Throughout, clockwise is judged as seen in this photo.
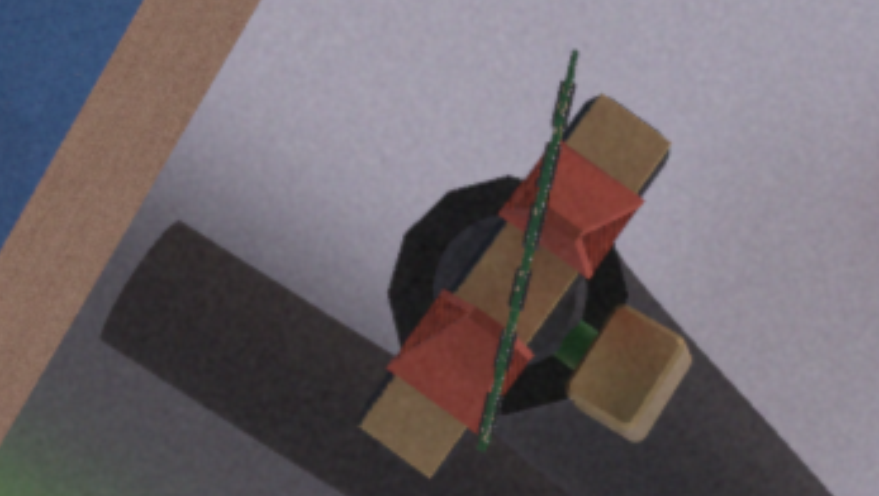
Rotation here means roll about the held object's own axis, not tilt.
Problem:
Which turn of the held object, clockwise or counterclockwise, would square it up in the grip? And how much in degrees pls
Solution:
Clockwise, 23°
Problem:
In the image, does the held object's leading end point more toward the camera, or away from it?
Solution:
Toward
